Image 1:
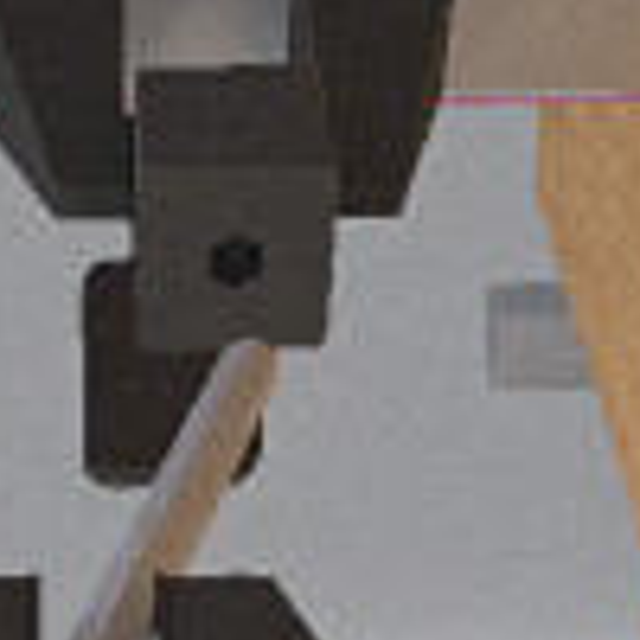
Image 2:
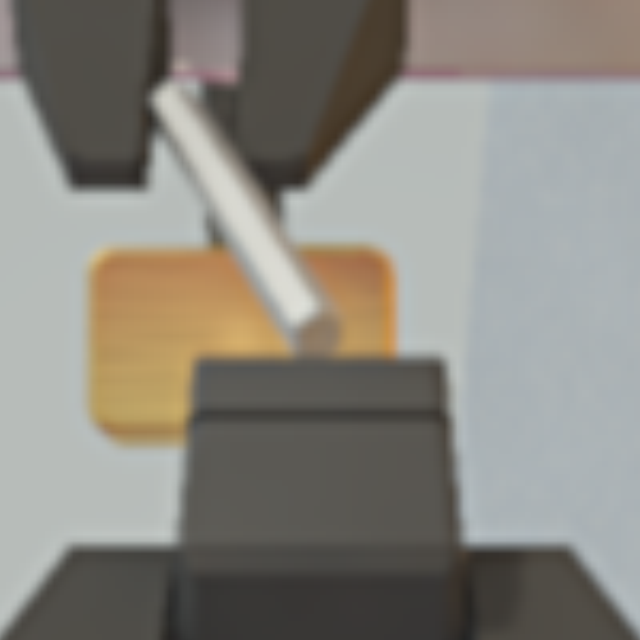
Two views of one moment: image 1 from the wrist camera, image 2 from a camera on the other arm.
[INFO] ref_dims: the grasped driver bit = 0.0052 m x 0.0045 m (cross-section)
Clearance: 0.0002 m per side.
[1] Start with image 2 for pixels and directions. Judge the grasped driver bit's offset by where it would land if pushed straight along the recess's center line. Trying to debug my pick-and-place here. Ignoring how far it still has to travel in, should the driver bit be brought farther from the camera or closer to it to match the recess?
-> Closer
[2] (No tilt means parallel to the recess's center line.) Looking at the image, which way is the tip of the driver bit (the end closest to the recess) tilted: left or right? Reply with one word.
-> right
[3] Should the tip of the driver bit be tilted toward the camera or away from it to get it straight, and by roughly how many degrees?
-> Away from the camera, 2°
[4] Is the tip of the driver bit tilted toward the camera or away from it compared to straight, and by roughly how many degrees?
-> Toward the camera, 2°
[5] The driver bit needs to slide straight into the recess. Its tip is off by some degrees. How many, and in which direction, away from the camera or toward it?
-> 2 degrees, toward the camera.
